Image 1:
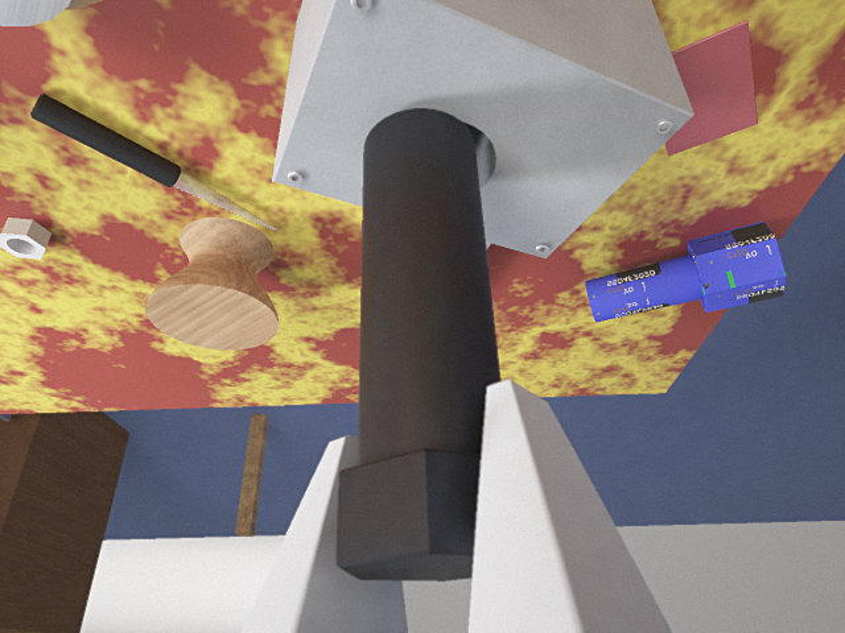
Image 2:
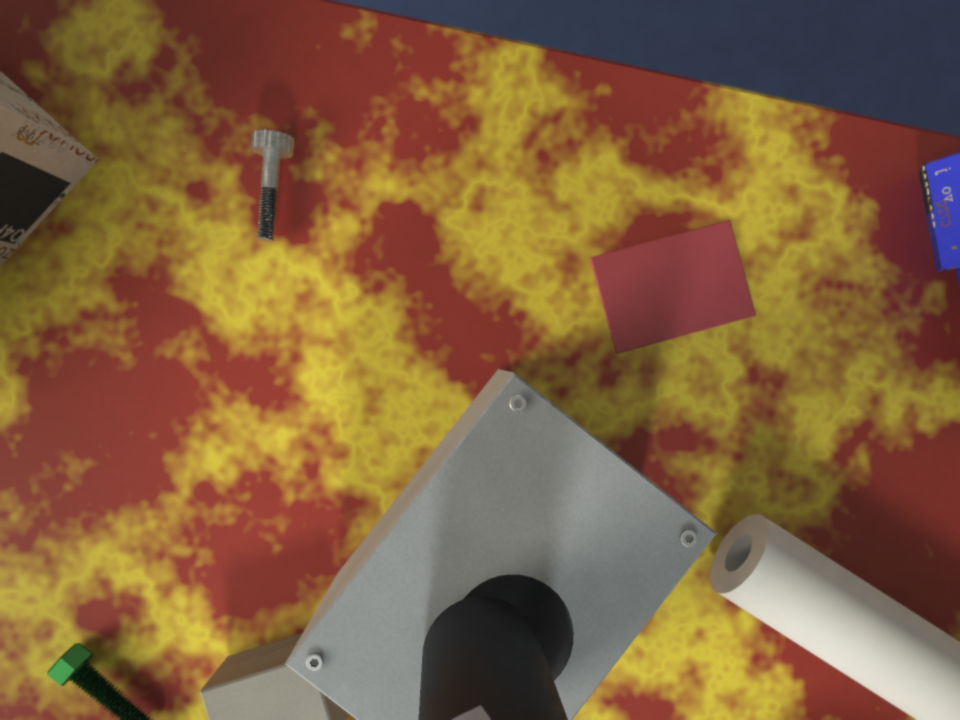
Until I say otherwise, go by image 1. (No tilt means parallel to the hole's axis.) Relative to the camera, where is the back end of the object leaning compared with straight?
Away from the camera
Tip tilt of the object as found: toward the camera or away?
As found, the tip is tilted 1.6° toward the camera.
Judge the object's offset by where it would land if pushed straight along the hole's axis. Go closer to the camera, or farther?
Farther.
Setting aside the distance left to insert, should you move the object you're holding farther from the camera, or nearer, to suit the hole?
Farther
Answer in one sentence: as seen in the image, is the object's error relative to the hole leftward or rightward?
Its error is leftward.
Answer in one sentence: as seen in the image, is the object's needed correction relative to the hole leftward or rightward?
Its needed correction is rightward.
